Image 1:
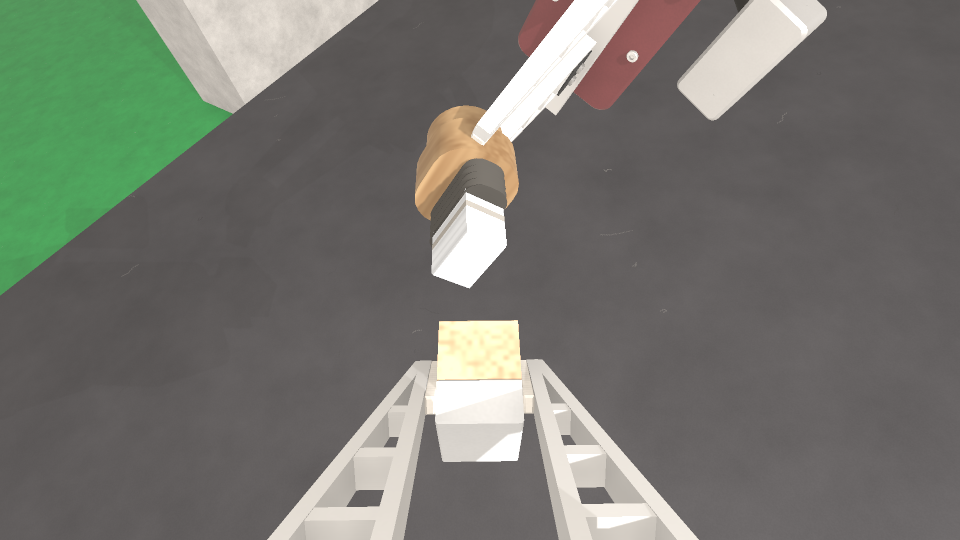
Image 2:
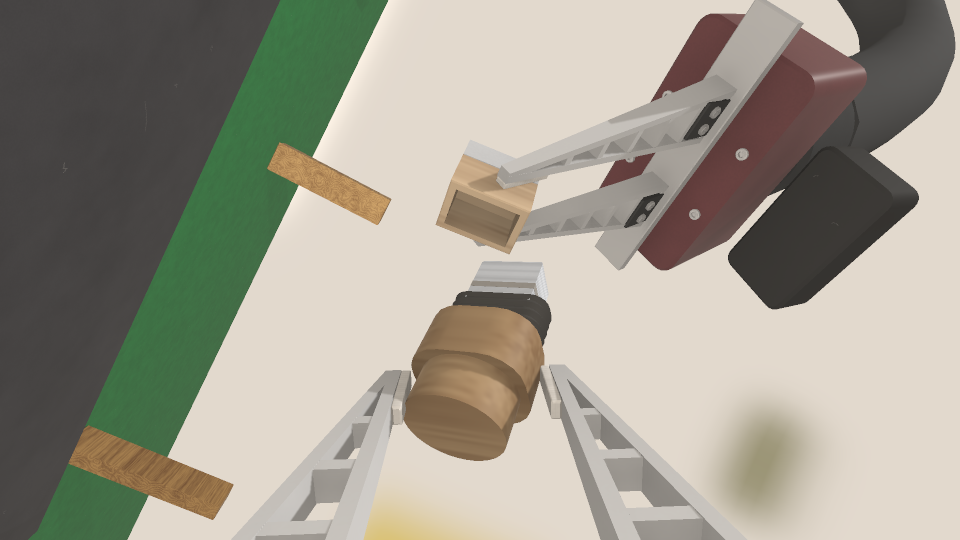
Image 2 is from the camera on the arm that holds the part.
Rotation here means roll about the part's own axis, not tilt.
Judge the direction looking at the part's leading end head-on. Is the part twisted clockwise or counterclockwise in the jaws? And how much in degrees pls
clockwise, 13 degrees
